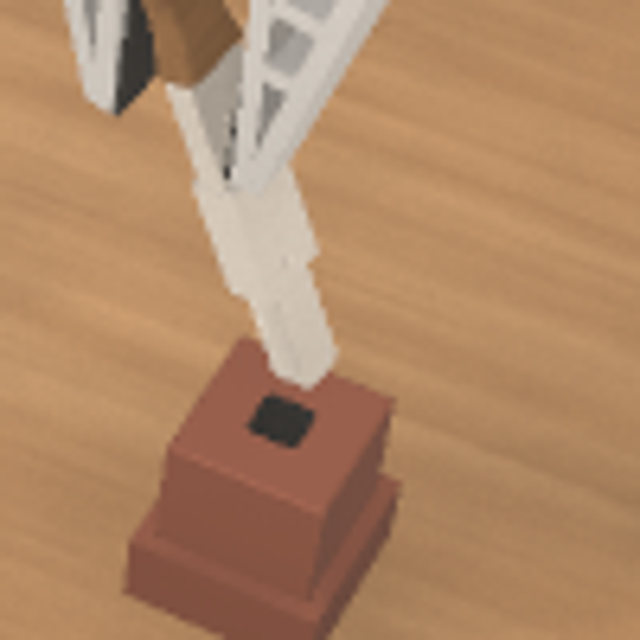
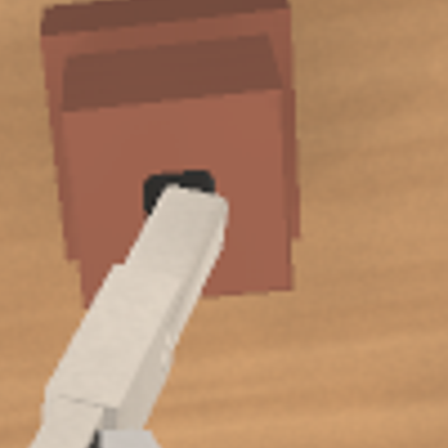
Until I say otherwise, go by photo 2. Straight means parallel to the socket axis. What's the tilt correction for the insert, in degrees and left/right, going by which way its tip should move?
18° left
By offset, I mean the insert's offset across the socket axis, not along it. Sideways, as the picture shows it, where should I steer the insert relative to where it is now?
Further left
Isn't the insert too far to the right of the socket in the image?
Yes
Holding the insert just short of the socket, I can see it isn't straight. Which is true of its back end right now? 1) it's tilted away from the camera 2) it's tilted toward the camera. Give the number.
1
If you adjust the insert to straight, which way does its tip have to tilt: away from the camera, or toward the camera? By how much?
Away from the camera, 7 degrees
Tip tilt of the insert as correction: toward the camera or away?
As correction, the tip should be tilted 7° away from the camera.
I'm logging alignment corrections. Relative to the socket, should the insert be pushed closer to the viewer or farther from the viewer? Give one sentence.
It should be pushed farther from the viewer.
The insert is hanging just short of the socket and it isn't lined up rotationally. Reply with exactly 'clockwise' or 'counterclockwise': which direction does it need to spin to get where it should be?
counterclockwise
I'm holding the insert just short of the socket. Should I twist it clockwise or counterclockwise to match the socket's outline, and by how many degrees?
Counterclockwise, 12 degrees.
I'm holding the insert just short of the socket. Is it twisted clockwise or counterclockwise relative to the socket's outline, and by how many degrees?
Clockwise, 12 degrees.
